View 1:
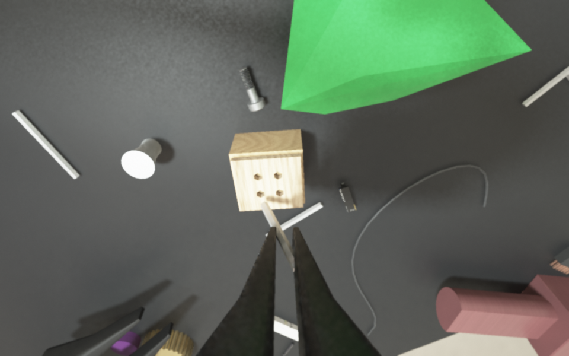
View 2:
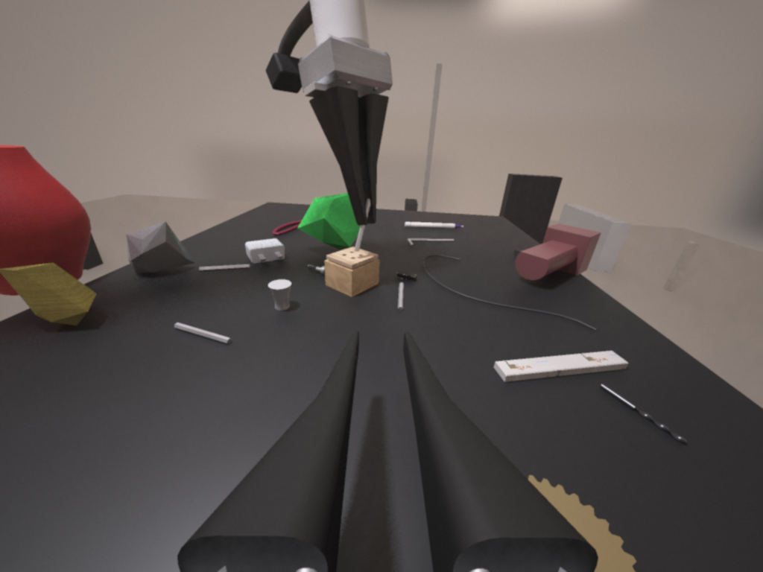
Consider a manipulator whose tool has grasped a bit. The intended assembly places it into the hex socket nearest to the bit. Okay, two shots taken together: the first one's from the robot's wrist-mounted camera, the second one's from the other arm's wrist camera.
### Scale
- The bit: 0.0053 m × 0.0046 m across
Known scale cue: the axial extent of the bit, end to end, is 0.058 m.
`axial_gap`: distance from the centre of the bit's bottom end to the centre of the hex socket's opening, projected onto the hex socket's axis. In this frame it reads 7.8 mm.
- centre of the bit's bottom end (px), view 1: [263, 204]
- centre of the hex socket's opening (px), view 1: [260, 194]
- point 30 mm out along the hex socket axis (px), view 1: [257, 224]
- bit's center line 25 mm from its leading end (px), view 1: [276, 228]
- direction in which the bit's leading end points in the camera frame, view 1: [-0.35, -0.50, 0.80]
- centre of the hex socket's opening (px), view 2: [353, 257]
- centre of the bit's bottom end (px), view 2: [356, 251]
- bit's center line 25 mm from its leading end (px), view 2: [362, 229]
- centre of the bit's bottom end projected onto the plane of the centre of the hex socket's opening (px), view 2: [356, 257]
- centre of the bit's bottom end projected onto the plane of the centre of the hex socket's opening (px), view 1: [264, 197]
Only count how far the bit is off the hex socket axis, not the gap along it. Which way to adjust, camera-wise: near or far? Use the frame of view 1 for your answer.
Near.
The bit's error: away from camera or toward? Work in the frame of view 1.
Away from the camera.
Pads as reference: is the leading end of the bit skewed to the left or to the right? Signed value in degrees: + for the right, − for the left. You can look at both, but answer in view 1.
-20
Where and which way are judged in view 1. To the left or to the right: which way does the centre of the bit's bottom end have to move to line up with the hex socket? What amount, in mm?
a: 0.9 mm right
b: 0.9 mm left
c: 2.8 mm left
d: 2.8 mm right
c
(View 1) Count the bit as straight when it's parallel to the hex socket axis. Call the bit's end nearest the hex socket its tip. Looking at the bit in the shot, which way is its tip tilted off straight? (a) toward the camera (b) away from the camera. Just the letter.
b
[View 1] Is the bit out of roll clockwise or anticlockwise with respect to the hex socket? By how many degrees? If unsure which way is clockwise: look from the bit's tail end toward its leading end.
Can't tell exactly from this view: probably between 19 degrees clockwise and 17 degrees anticlockwise. A closer look or another angle would help.
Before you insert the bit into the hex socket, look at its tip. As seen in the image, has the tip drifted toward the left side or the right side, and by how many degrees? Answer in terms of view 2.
The left side, 14 degrees
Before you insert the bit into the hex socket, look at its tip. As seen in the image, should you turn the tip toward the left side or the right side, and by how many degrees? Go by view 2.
The right side, 14 degrees
